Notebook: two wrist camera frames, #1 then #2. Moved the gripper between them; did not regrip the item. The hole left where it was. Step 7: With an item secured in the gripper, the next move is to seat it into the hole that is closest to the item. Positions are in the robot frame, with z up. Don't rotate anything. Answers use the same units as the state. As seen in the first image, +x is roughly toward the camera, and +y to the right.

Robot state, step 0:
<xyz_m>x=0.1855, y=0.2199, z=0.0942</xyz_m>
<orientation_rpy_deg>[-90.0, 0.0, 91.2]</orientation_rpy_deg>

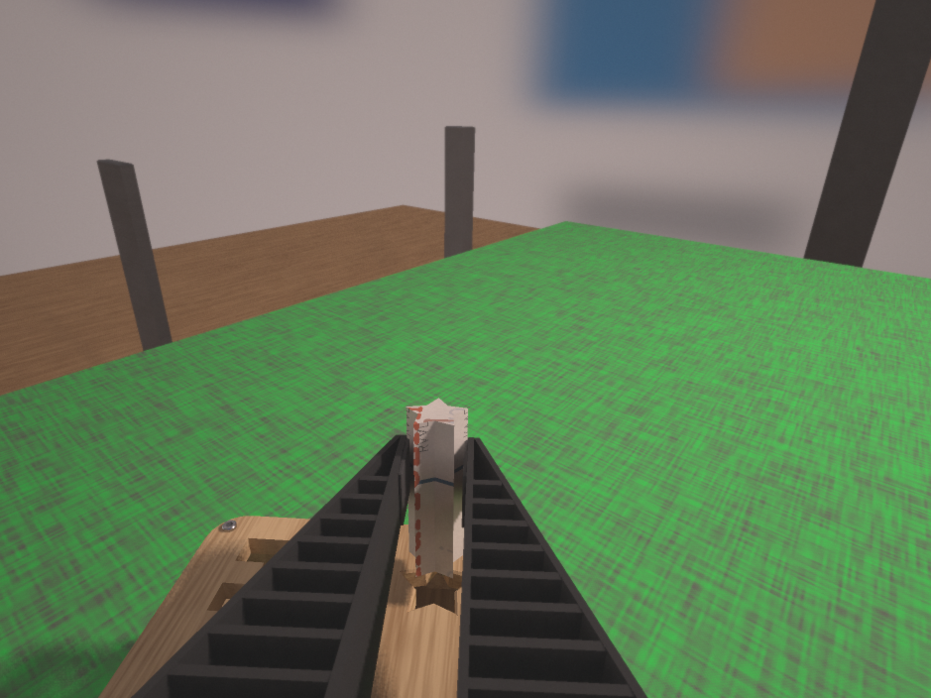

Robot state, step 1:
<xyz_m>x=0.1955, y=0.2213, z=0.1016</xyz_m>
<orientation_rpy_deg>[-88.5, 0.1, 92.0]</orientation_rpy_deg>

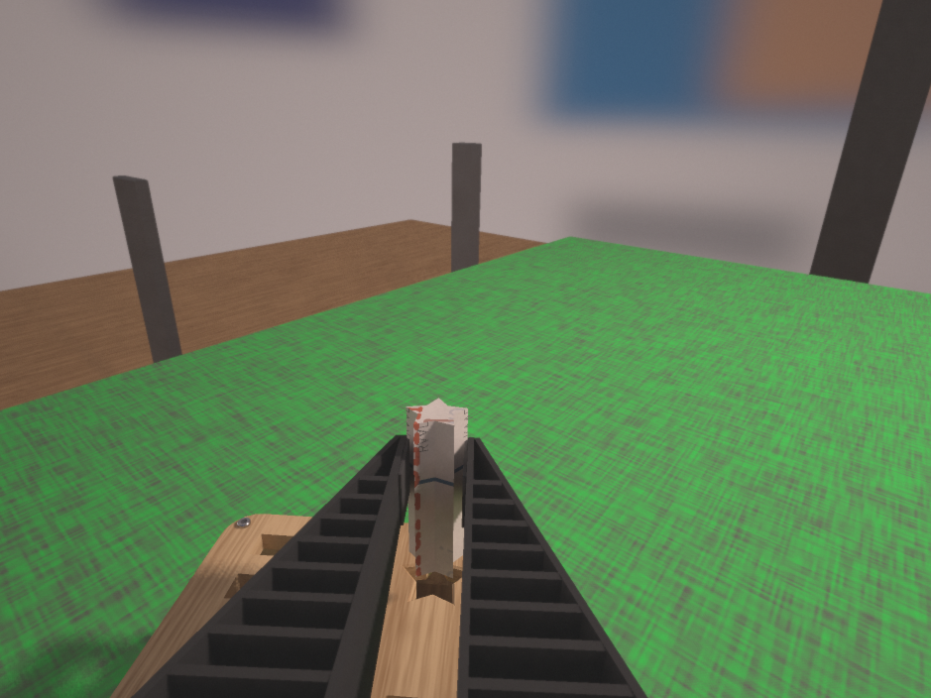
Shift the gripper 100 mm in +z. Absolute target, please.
x=0.1955, y=0.2213, z=0.2016
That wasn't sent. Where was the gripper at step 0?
x=0.1855, y=0.2199, z=0.0942
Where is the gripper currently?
x=0.1955, y=0.2213, z=0.1016
